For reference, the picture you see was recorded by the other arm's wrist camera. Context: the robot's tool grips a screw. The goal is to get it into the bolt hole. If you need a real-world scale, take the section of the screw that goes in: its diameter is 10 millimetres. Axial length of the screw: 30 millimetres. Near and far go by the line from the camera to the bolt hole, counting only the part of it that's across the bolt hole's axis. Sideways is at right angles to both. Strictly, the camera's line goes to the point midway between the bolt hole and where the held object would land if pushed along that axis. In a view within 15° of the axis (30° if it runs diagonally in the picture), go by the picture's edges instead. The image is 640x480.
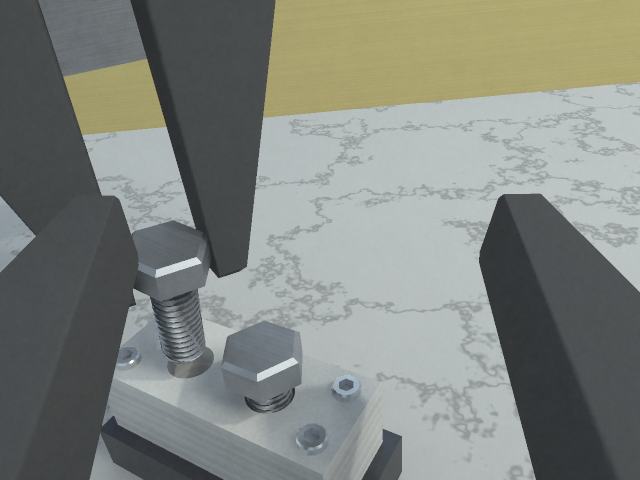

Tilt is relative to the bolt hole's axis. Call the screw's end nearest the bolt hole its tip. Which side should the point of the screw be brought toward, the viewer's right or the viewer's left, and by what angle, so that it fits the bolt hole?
The viewer's right, 4°
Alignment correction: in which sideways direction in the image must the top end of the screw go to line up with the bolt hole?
Left
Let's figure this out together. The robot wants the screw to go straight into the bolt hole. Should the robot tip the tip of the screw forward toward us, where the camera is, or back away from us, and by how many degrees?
Forward toward us, 7 degrees.
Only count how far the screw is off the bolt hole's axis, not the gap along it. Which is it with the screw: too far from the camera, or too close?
Too close to the camera, 1.5 mm.
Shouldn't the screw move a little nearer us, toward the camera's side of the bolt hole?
No
